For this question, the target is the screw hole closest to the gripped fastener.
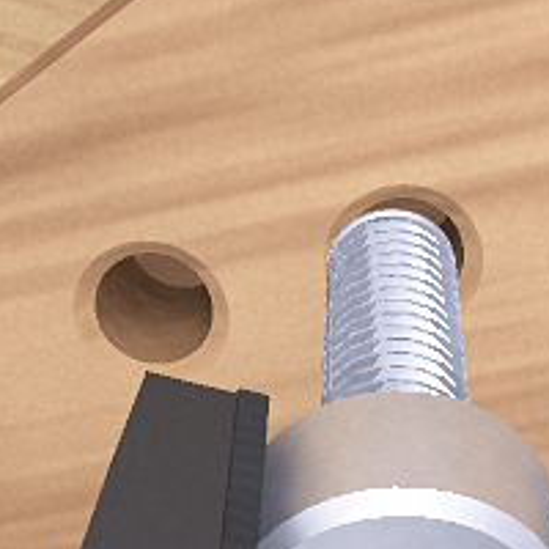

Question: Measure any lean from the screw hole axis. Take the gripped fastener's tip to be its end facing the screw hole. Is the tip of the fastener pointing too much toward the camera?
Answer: Yes

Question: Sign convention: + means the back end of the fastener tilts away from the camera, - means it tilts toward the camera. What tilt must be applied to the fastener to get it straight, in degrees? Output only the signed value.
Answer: -10

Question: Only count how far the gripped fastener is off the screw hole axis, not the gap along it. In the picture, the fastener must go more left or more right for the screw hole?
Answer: More right

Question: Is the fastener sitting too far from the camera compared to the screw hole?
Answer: No

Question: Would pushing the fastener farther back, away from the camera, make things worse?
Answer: No

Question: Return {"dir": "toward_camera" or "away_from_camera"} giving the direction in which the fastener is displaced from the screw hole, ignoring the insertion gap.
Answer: {"dir": "toward_camera"}
